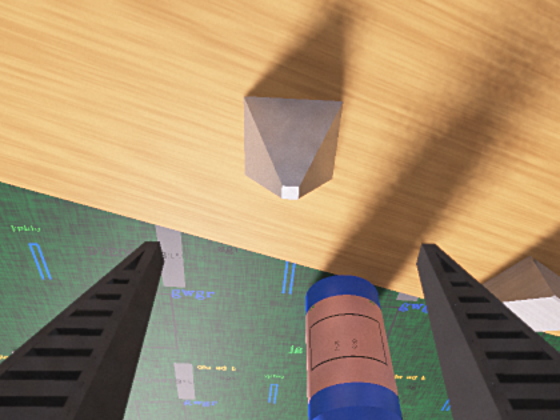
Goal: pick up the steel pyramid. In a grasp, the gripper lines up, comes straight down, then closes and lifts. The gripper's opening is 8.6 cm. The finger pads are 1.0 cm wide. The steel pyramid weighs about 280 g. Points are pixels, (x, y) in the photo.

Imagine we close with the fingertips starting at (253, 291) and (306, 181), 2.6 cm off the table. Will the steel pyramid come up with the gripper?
No
